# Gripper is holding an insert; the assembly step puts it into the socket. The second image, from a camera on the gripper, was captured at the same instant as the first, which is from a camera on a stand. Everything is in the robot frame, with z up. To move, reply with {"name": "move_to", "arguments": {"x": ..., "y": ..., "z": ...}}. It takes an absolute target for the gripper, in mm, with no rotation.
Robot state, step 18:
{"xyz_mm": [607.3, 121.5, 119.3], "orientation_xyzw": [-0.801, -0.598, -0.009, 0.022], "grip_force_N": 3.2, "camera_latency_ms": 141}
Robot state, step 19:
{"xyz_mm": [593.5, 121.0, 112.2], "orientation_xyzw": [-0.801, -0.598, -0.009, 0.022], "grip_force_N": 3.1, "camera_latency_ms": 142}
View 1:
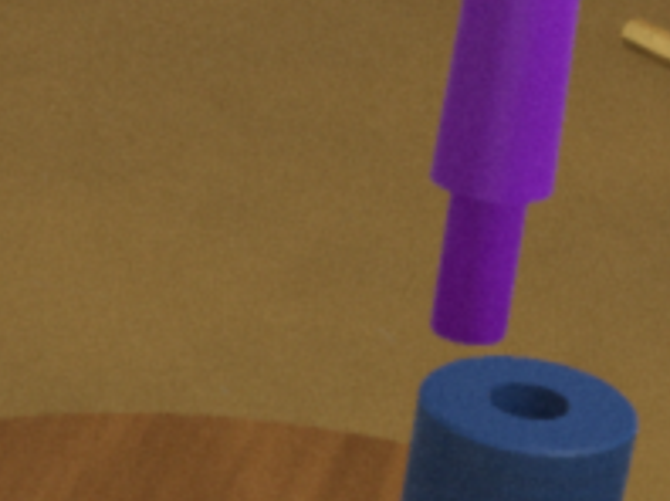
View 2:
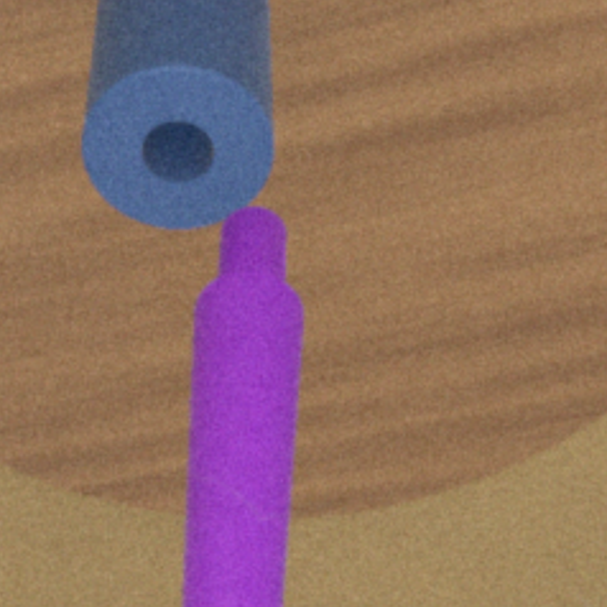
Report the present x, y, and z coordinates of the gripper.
[593.5, 121.0, 112.2]
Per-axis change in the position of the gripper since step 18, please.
[-13.8, -0.5, -7.1]
